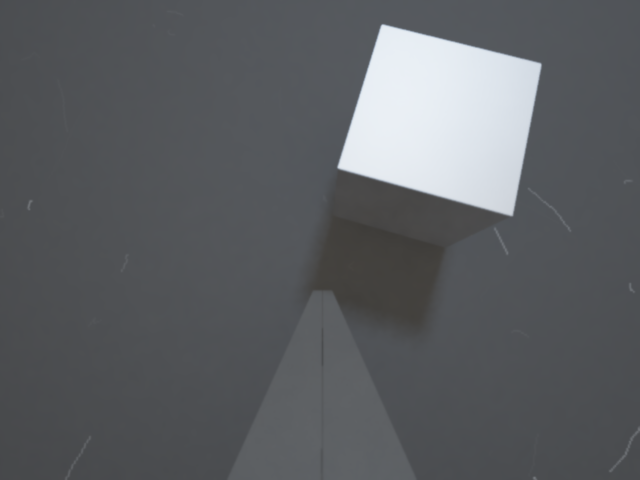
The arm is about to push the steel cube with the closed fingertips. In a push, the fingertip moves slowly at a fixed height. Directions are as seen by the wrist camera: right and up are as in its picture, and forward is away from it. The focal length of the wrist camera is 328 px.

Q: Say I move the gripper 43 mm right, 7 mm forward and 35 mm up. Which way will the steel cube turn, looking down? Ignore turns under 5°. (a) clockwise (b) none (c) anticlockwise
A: c
